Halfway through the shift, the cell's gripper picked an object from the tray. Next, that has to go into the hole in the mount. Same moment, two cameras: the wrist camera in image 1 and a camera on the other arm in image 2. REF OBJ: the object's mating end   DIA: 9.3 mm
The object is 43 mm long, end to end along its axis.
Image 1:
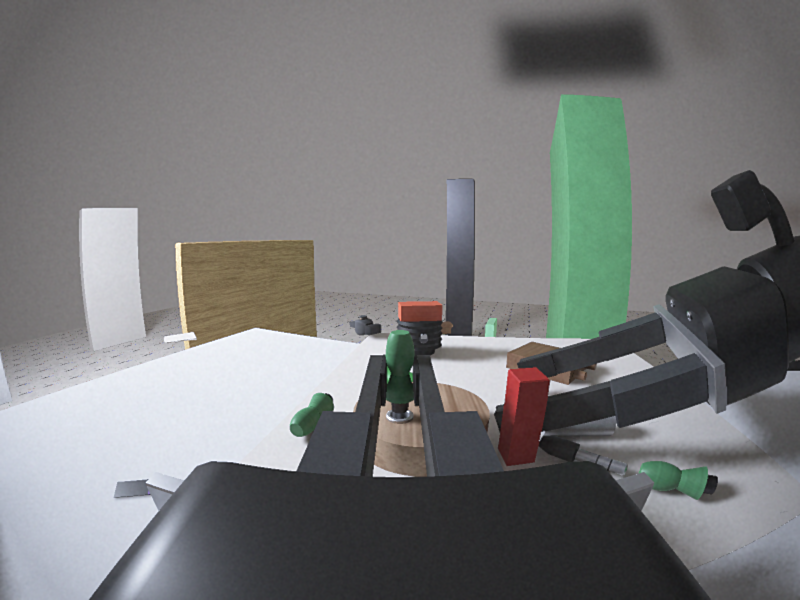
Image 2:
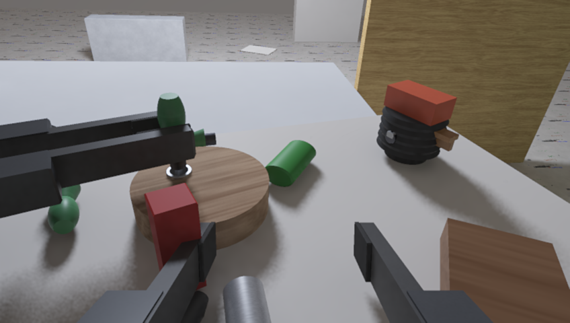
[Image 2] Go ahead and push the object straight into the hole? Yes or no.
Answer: Yes. It's lined up and straight, so slide it straight in.
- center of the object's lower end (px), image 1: (400, 409)
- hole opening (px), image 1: (400, 414)
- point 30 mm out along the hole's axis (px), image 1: (400, 362)
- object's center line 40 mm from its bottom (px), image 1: (400, 338)
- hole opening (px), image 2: (178, 170)
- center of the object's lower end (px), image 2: (178, 166)
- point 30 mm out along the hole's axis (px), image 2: (172, 123)
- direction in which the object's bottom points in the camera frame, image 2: [-0.04, 0.85, 0.53]
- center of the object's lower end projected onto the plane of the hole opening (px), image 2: (178, 170)
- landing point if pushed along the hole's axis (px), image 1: (400, 414)
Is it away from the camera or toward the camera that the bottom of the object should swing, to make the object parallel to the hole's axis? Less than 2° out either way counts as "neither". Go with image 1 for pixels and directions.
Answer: neither
